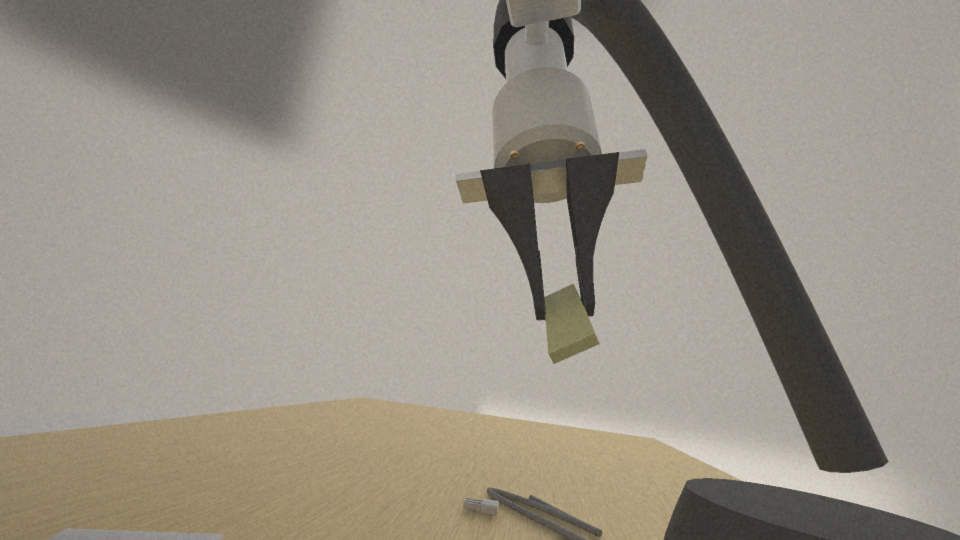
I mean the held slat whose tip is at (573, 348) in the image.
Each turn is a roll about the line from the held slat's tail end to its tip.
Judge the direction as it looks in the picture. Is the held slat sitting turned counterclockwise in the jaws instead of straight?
Yes
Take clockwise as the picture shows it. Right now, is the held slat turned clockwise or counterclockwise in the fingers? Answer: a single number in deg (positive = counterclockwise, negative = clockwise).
+21
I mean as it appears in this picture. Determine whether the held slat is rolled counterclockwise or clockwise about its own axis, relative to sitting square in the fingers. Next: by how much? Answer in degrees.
Counterclockwise, 21°
